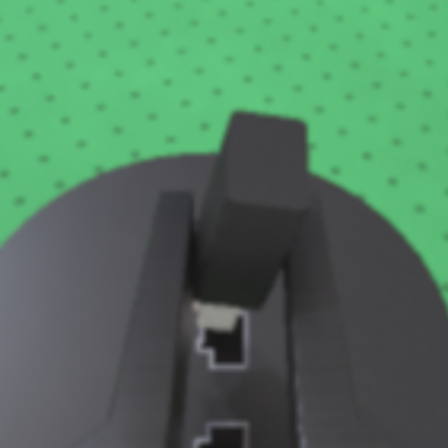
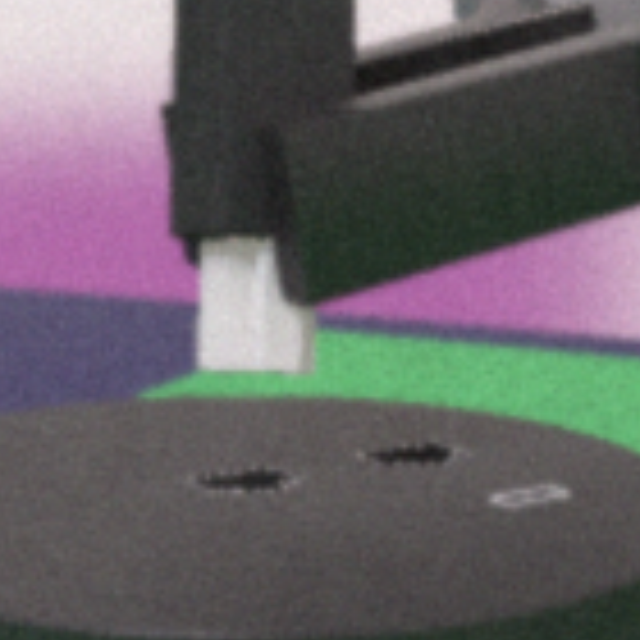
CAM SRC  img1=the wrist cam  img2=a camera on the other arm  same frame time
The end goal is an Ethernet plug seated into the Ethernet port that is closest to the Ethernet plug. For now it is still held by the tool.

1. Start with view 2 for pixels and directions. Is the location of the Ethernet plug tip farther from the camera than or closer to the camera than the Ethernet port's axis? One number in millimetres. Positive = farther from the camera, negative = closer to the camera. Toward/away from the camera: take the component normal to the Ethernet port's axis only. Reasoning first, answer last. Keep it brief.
View 2: tip at (256, 372), Ethernet port at (243, 480)
View 1: tip at (215, 300), Ethernet port at (228, 339)
Let g be the gap along the axis, d the offset away from view 2's camera, and s the offset to the right in view 2
s ≈ 1.5 mm
In view 2 it looks 12.3 mm out along the axis: 0.97 g + 0.25 d = 12.3
In view 1 it looks -3.0 mm across the axis (right is positive): 0.88 d - 0.48 s = -3.0
Solving: g = 13.3 mm, d = -2.6 mm
So: -2.6
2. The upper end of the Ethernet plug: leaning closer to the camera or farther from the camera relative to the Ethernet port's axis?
farther
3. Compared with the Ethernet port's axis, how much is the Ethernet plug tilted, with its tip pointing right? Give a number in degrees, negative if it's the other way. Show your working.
Tip at (256, 372)
30 mm back along its center line: (262, 112)
If it were straight, that would be at (253, 111)
The difference has a component of 9.6 px right
At about 8.77 px/mm, that's 9.6 / 8.77 = 1.1 mm
Its upper end leans asin(1.1 / 30) = 2° that way, so its tip points left
So: -2
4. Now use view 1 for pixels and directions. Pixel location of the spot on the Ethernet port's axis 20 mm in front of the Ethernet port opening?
(231, 280)
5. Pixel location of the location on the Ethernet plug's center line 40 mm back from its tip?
(257, 188)
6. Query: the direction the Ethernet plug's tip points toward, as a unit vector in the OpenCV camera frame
[-0.21, 0.68, 0.70]
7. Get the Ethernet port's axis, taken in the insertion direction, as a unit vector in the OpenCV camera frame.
[-0.05, 0.78, 0.62]
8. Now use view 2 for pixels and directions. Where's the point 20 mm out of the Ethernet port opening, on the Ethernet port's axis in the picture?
(243, 311)
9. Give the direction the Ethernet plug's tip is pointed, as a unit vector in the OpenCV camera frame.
[-0.03, 1.00, 0.02]
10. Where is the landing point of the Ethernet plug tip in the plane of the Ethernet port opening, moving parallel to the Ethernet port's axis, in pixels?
(256, 485)
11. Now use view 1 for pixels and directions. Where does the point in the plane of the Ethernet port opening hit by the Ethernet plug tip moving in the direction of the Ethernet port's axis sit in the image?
(213, 338)
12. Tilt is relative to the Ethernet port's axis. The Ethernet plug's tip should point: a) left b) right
b
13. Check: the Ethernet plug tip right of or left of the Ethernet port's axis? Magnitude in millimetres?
left, 3.0 mm
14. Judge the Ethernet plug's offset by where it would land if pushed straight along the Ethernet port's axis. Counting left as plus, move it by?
-3.0 mm
